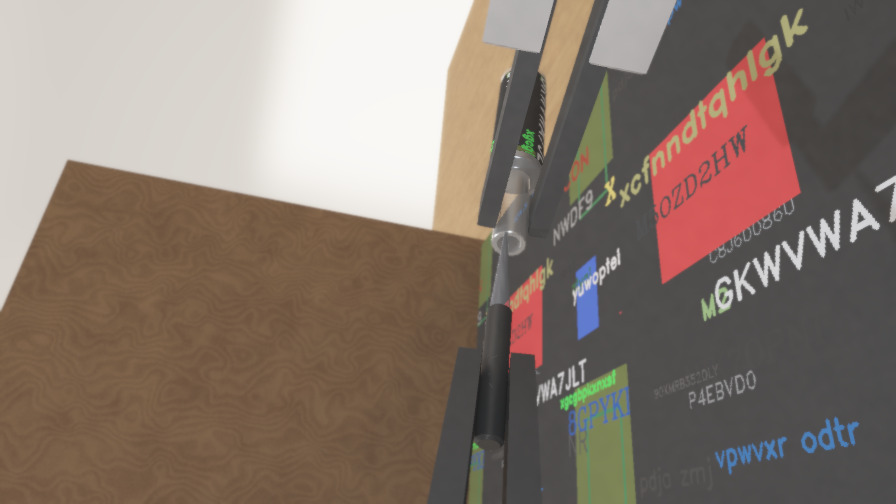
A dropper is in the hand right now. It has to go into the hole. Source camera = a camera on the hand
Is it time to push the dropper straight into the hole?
No. Move the dropper 1.3 mm right and 5.7 mm to the far side. Then guide it straight in.
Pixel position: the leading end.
[506, 233]
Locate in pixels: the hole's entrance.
[508, 244]
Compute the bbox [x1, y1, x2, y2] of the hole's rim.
[496, 235, 520, 252]
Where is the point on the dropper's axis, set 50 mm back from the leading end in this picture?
[497, 343]
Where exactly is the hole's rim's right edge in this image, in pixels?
[520, 245]
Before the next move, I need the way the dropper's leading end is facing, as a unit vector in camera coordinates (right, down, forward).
[0.12, -0.71, 0.70]
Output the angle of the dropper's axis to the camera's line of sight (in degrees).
43°
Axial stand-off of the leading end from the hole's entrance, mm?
0.2 mm
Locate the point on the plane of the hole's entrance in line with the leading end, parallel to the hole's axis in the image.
[506, 232]
